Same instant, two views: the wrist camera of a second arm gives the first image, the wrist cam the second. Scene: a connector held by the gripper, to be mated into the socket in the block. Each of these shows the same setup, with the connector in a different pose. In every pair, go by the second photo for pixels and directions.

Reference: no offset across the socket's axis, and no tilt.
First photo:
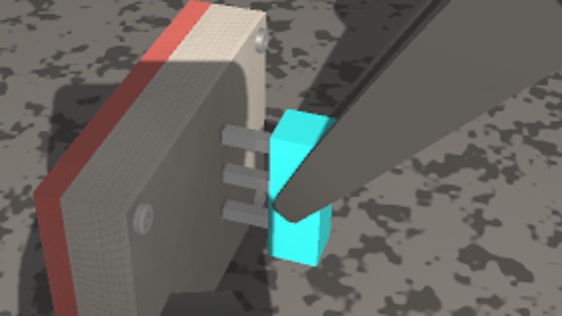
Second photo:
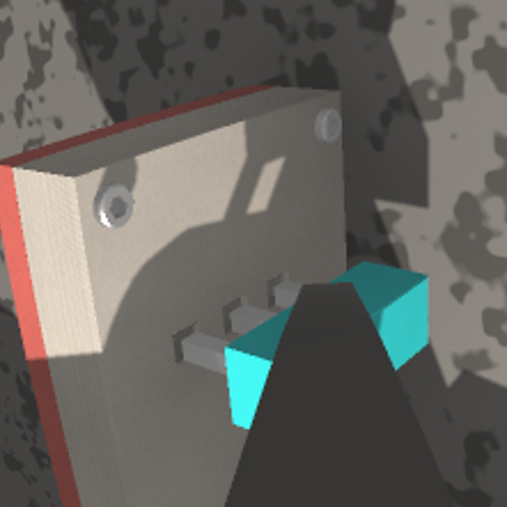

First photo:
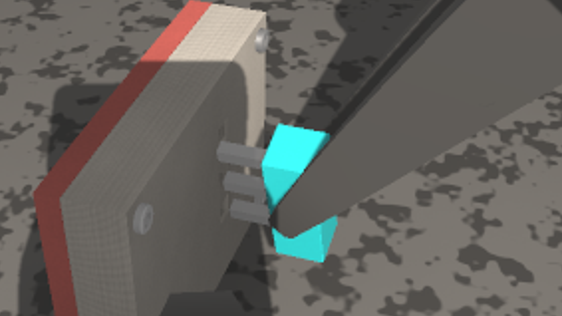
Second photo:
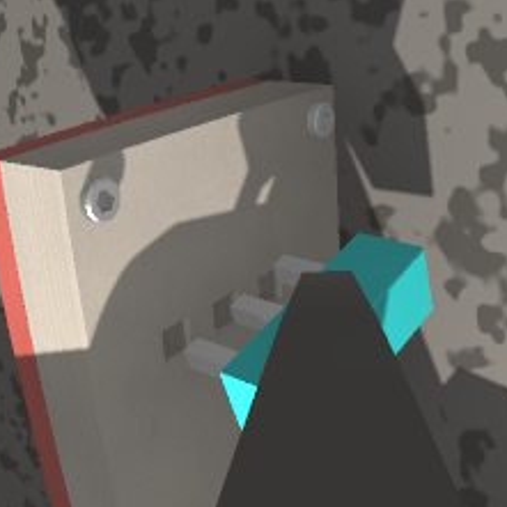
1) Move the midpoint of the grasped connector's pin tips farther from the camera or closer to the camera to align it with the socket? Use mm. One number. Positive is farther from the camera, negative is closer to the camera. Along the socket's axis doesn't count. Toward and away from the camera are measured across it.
-2.1
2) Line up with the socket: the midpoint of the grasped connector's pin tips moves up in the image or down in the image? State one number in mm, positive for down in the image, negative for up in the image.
+1.4
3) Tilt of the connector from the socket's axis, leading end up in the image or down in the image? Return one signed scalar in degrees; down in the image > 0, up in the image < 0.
-1.6
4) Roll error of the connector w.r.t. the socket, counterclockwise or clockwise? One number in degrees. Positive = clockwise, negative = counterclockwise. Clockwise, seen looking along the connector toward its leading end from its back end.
-15.8
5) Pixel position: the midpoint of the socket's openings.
(226, 313)
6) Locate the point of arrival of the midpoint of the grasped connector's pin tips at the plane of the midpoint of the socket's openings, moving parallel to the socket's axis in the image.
(236, 307)

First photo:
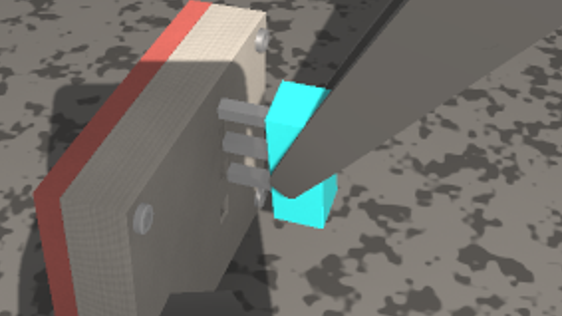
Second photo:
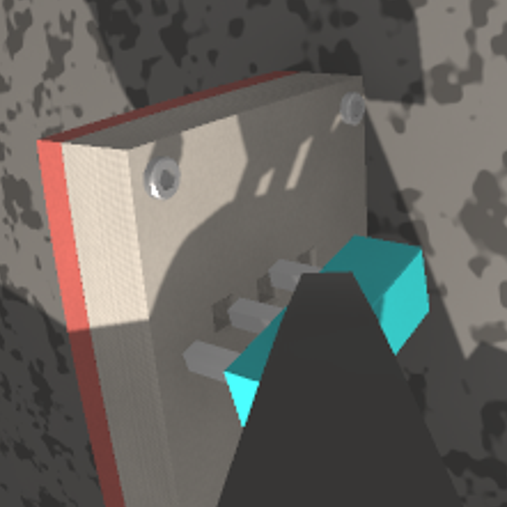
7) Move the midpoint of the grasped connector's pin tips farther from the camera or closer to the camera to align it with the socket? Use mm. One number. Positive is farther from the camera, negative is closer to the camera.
+8.5
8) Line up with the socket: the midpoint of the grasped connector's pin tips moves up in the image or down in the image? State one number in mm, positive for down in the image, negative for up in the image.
-5.1
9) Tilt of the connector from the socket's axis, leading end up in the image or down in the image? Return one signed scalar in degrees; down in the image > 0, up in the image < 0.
0.0
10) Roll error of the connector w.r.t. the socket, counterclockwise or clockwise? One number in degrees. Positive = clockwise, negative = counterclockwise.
-13.8
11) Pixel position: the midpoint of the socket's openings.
(268, 289)
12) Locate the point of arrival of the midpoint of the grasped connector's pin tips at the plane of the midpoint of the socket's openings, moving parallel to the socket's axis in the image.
(233, 311)

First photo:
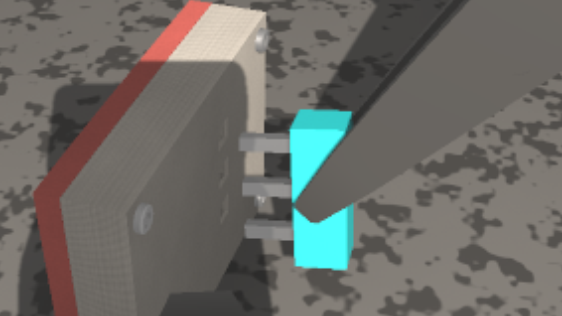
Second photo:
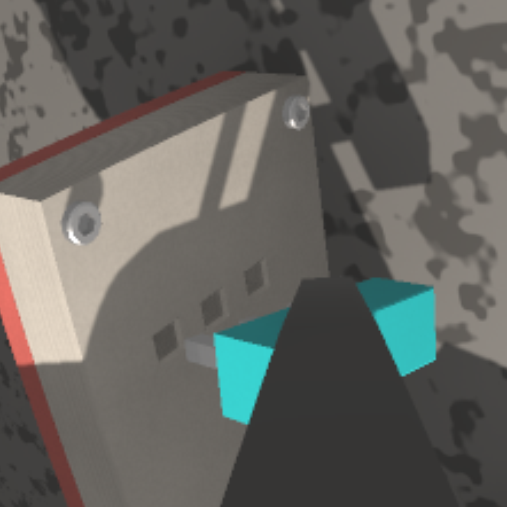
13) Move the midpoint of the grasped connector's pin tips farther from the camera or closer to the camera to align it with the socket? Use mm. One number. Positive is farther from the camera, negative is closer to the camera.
-2.3
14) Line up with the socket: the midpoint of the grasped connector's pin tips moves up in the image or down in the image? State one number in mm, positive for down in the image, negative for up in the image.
-1.5
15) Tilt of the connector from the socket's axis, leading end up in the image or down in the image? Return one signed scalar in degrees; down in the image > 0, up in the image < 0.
+2.1
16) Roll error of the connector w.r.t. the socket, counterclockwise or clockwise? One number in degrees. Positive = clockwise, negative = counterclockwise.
+12.1
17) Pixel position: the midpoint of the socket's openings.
(215, 309)
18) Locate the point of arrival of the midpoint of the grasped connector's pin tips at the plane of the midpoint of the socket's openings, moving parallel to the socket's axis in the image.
(220, 320)

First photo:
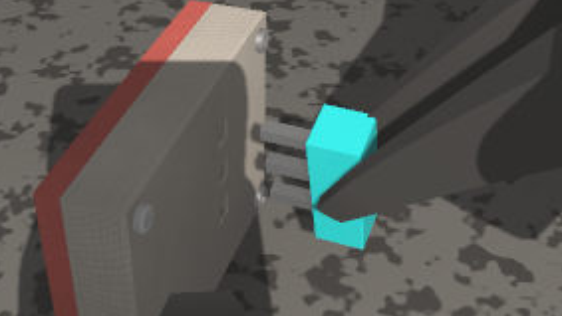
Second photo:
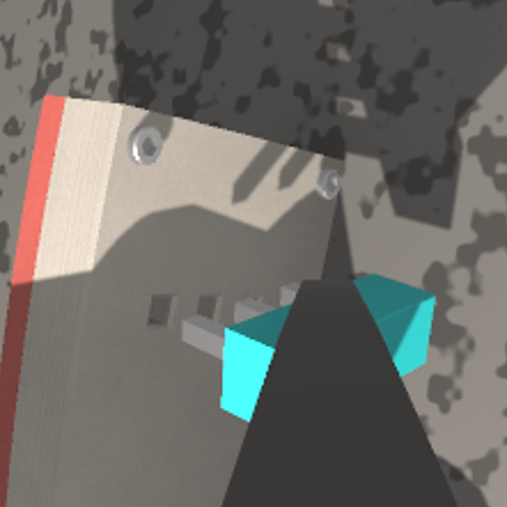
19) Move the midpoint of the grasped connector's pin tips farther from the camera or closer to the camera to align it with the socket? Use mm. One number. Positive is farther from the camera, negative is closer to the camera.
+4.5
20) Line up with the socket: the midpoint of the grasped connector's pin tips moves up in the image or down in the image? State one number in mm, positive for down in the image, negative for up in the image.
+2.2
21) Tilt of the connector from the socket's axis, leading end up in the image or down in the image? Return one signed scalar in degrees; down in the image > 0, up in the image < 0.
-3.4
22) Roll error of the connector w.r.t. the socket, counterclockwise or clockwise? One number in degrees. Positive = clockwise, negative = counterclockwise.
-14.9
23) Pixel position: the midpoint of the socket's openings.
(208, 311)
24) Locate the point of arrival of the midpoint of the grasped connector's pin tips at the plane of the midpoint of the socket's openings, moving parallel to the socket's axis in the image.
(197, 294)

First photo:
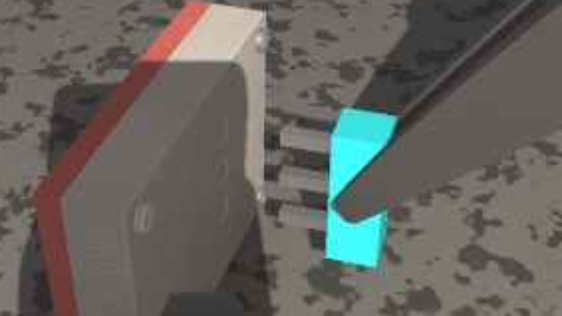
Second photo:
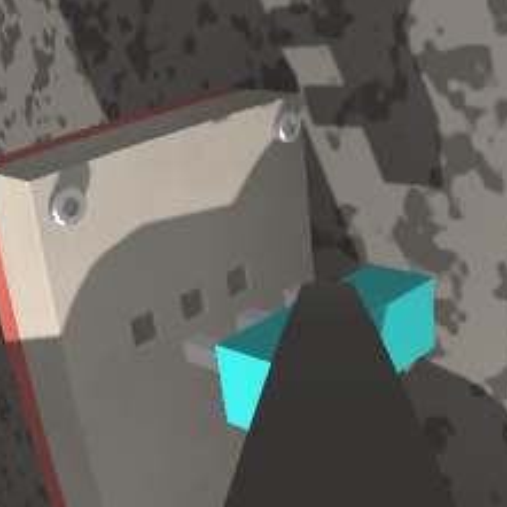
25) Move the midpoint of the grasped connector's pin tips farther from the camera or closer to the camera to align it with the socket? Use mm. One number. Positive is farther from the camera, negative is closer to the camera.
+2.3
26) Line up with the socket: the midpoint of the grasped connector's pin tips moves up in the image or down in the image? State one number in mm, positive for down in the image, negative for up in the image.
+0.2
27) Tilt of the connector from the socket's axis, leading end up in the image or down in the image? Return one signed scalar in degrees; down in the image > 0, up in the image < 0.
+1.4
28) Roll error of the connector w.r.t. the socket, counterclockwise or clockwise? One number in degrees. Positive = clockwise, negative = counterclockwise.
+1.4
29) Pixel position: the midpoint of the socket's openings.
(195, 305)
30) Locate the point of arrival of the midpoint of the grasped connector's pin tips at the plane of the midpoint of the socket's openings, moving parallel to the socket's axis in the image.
(187, 301)
